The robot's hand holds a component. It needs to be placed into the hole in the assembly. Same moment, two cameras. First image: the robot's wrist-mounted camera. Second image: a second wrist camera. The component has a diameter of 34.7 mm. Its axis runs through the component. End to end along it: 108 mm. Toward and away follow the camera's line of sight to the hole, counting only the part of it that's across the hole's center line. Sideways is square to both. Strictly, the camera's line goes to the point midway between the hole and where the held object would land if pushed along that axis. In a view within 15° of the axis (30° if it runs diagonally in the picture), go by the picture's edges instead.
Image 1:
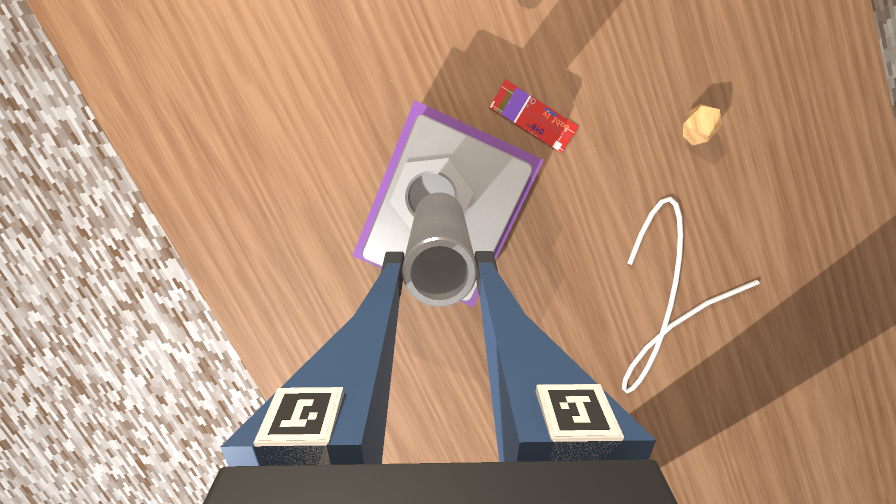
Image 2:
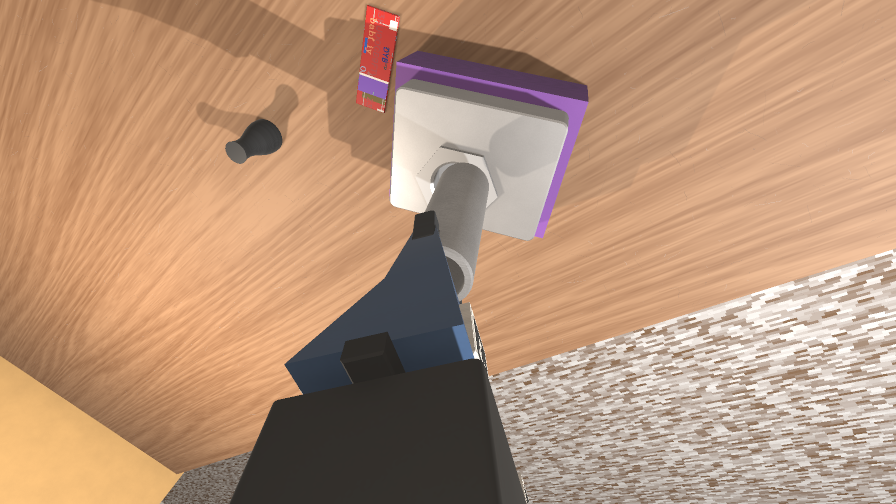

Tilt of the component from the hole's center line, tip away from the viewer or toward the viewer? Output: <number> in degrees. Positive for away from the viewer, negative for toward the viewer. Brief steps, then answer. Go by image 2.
Tip at (463, 186)
50 mm back along its center line: (453, 220)
If it were straight, that would be at (444, 223)
The difference has a component of 6.7 px toward the viewer
At about 1.42 px/mm, that's 6.7 / 1.42 = 4.7 mm
Its back end leans asin(4.7 / 50) = 5° that way, so its tip points away from the viewer
So: 5
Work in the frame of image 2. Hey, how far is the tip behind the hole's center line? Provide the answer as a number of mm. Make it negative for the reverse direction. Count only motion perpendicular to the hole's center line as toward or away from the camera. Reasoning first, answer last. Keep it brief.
Tip at (463, 186), hole at (455, 187)
Gap along the axis ≈ 17.1 mm
Pushed straight in, it lands at (469, 176)
Its miss has a component of 15.4 px toward the viewer
Scale that way ≈ 1.23 px/mm
Offset = 15.4 / 1.23 = 12.5 mm
So: -12.5
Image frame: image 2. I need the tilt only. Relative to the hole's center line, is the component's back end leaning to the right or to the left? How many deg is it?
right, 4 degrees
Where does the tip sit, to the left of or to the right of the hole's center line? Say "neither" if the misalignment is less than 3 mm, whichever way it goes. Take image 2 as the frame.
right
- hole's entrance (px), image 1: (431, 197)
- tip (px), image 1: (439, 216)
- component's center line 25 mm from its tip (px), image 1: (439, 225)
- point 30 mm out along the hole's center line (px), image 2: (445, 206)
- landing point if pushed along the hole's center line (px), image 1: (439, 213)
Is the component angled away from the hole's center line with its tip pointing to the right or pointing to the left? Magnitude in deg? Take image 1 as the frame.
left, 1 degree
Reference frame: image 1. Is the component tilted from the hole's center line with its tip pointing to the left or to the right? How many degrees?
left, 1 degree
